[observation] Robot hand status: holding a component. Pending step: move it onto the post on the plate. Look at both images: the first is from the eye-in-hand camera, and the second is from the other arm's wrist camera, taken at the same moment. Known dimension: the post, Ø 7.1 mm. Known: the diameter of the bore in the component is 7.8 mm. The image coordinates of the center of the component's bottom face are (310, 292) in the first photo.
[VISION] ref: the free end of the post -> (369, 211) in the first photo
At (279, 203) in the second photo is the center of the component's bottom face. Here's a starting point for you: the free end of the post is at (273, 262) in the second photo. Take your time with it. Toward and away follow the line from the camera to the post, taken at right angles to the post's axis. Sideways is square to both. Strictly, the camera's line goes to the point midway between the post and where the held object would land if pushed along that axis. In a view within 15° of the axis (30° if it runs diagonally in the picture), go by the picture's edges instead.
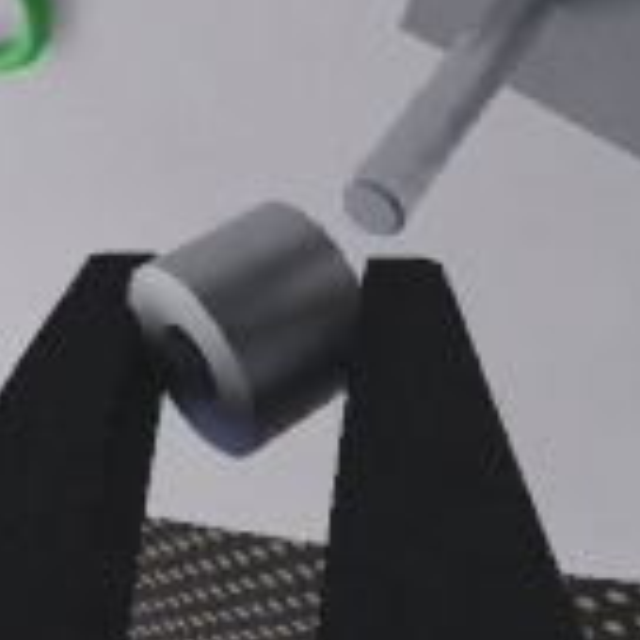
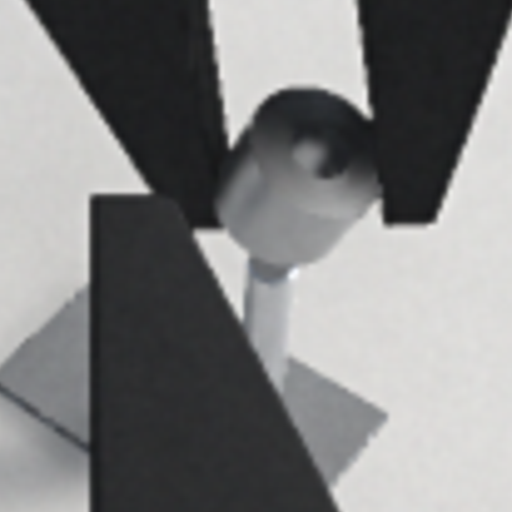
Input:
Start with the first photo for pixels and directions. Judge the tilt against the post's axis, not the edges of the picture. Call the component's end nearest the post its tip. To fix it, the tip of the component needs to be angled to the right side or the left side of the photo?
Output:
It needs to be angled to the left side.
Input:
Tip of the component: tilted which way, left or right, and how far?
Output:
20.6° to the right
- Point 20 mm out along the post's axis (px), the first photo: (266, 354)
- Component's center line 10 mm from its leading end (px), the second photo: (308, 165)
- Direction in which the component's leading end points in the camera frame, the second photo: [-0.25, 0.53, 0.81]
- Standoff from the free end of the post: 12 mm
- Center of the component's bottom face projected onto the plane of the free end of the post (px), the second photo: (273, 262)
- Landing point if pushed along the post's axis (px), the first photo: (369, 211)
